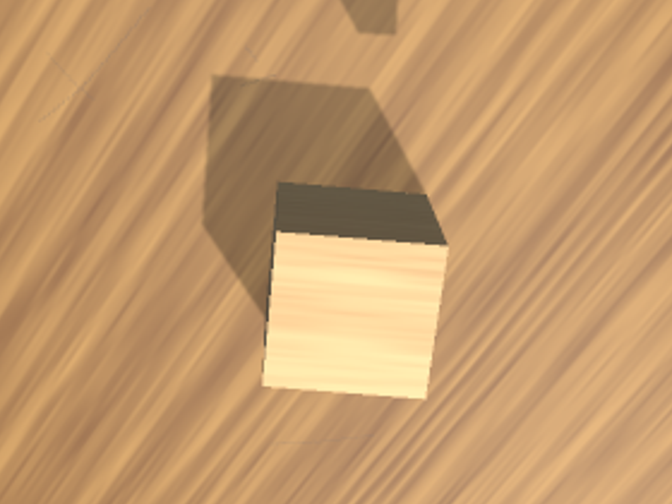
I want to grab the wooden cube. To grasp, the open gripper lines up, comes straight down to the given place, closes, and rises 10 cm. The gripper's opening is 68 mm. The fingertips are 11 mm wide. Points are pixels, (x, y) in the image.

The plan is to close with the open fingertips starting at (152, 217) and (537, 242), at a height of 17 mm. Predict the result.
It's held firmly, and lifts cleanly.
